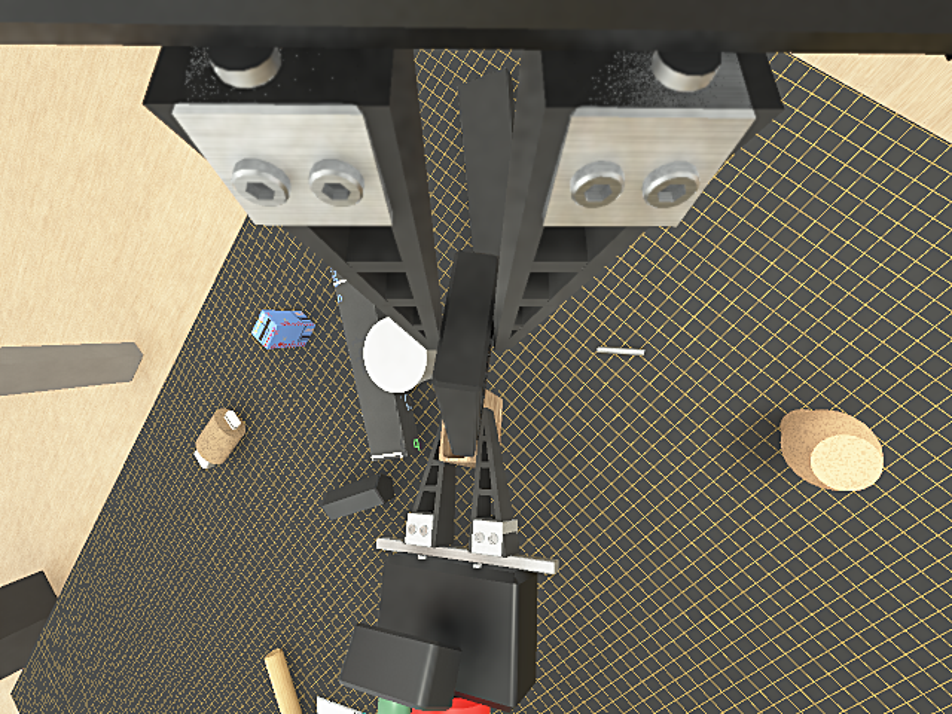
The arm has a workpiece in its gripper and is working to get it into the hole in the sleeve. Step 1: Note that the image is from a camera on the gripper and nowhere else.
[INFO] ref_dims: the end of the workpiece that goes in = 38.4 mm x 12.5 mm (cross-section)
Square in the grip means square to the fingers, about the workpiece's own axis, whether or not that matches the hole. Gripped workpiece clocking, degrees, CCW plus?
-8°
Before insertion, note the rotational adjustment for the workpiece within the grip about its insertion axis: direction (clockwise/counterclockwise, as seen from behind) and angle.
Counterclockwise, 8°
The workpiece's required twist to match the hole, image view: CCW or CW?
CCW
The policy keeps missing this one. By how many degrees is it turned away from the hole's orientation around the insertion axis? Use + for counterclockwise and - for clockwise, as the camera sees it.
-3°
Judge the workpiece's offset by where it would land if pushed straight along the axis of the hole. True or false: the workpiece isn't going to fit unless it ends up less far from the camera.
False
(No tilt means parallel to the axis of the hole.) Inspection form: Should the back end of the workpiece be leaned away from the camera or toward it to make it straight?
The back end should be leaned 24° away from the camera.
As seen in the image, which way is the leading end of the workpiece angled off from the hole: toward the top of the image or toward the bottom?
bottom
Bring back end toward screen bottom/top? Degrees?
Toward screen bottom, 10°
